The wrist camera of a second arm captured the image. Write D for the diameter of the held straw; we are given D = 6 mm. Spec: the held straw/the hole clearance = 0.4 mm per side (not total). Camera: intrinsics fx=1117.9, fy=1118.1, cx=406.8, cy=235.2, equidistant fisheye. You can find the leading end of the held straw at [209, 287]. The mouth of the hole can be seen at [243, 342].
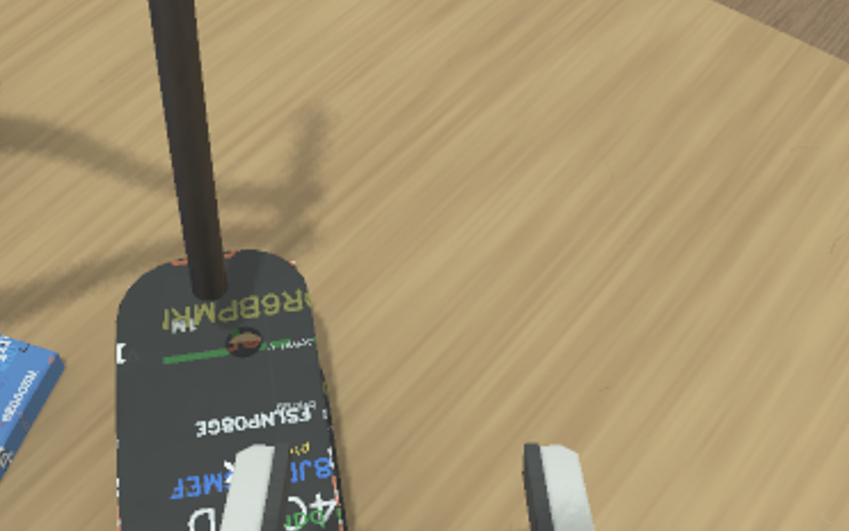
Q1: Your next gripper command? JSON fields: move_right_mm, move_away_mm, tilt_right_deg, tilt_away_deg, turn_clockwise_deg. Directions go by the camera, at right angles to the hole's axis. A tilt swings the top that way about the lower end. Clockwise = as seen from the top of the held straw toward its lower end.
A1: {"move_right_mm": 3.1, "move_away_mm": 1.1, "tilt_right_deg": -5, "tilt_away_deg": 0, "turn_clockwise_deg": 0}

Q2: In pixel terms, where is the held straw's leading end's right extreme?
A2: [227, 283]

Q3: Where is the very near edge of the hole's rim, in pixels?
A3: [248, 356]

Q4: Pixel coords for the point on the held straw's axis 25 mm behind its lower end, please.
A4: [194, 179]

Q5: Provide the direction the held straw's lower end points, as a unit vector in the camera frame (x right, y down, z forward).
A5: [-0.04, 0.67, 0.74]

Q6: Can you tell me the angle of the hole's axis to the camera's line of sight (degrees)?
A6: 37

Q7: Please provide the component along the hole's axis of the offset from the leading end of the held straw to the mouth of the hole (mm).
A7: 19

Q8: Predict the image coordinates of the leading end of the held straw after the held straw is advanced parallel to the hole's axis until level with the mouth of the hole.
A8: [228, 351]

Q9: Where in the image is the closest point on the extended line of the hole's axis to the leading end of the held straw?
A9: [226, 277]
